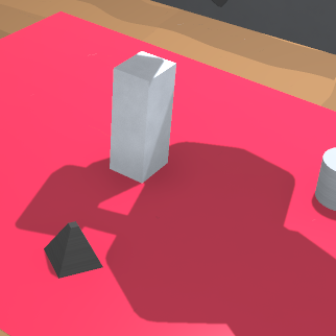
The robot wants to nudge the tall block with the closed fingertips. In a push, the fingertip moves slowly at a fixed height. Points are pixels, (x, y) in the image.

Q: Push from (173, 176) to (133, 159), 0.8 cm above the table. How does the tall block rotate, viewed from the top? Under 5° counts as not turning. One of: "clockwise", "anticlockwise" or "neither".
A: clockwise
